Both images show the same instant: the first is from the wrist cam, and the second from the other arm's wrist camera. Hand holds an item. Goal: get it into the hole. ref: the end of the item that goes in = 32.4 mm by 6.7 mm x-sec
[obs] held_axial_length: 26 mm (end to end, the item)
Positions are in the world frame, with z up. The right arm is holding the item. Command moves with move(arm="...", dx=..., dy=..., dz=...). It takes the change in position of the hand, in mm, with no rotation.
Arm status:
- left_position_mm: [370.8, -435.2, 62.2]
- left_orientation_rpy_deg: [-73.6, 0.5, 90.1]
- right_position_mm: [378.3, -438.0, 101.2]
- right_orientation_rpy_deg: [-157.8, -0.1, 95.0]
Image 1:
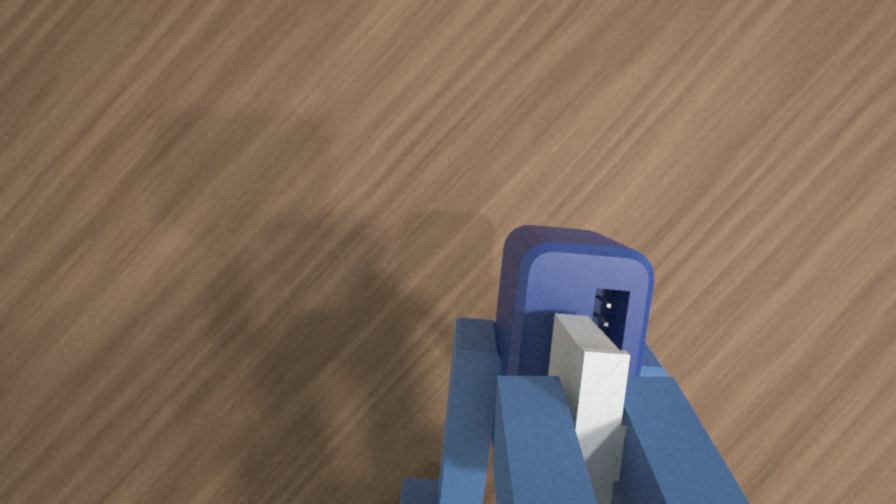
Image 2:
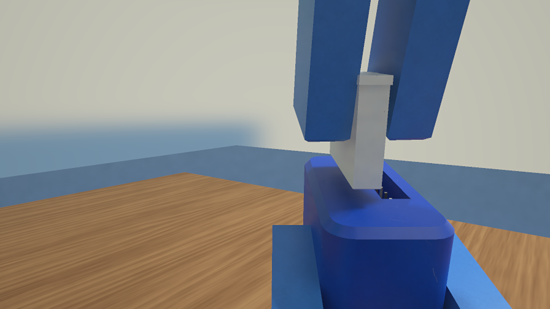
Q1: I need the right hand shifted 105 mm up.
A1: move(arm="right", dx=0.0, dy=0.0, dz=105.0)
